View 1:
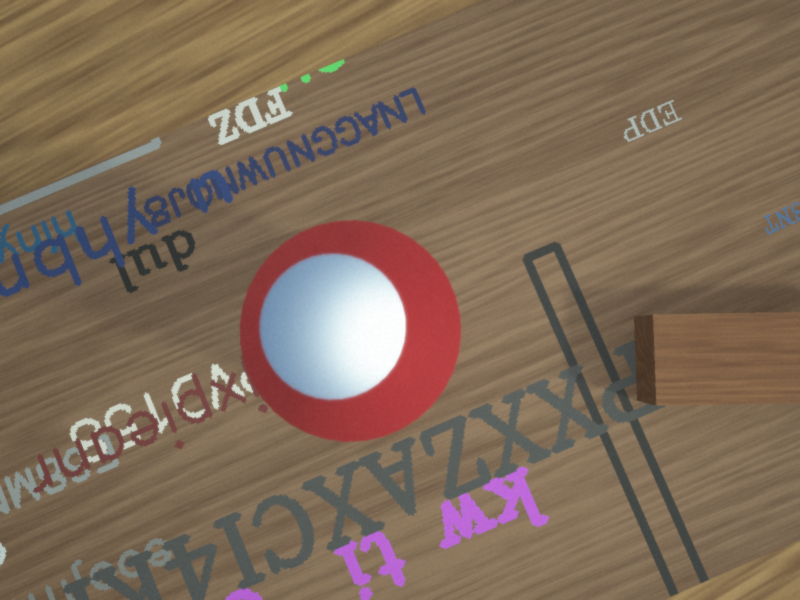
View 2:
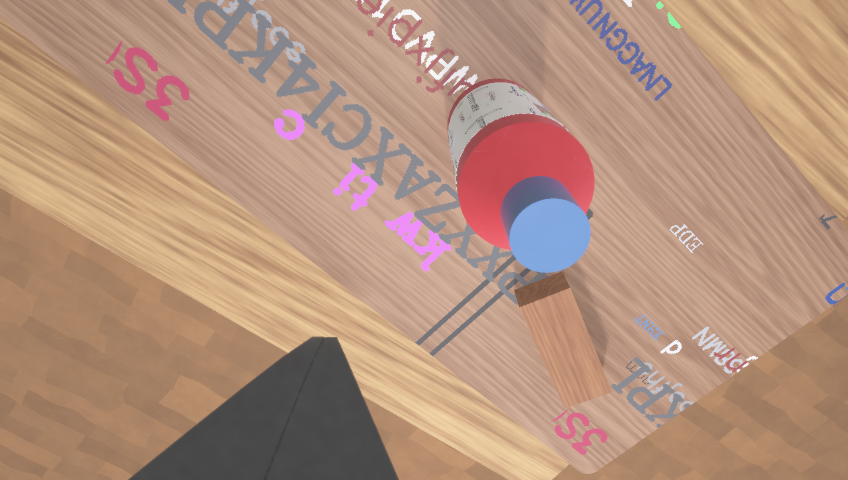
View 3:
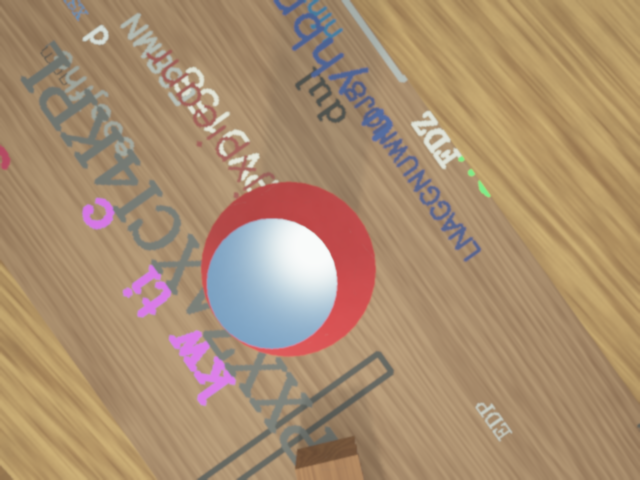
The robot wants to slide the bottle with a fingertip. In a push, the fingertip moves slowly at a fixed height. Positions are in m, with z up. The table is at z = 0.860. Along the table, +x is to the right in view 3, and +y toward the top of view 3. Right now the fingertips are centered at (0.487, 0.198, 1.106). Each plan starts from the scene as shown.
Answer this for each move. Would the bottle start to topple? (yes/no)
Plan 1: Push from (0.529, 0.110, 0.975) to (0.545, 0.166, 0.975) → yes
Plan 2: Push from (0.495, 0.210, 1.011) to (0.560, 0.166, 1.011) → yes
